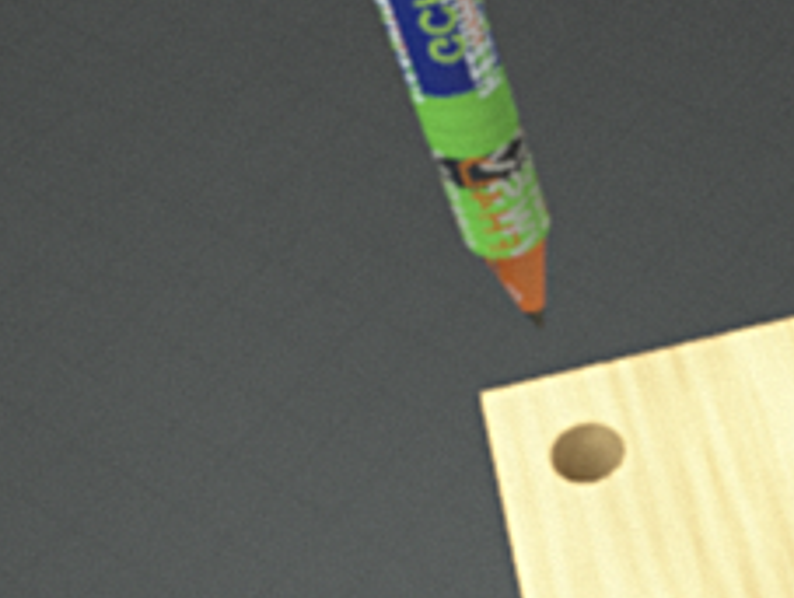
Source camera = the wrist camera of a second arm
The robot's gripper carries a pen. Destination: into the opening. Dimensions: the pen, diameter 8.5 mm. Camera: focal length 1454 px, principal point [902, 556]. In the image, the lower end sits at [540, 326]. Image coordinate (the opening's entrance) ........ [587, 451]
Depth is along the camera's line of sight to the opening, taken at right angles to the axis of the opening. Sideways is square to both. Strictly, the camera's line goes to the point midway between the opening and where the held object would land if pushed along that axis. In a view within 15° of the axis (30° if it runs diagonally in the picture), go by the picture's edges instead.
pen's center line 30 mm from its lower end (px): [459, 89]
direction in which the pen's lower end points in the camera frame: [0.05, 0.60, 0.80]
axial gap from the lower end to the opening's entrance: 22 mm
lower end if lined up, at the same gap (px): [549, 338]
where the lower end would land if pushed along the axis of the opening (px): [578, 440]
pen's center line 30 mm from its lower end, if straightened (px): [469, 117]

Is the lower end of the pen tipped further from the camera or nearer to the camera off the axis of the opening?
nearer

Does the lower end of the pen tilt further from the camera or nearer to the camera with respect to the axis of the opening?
nearer

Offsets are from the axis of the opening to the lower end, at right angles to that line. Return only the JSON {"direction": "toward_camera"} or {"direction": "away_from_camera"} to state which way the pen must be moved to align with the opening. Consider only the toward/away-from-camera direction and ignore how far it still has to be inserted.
{"direction": "toward_camera"}

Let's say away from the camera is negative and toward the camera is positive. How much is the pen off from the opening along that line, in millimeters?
-2 mm
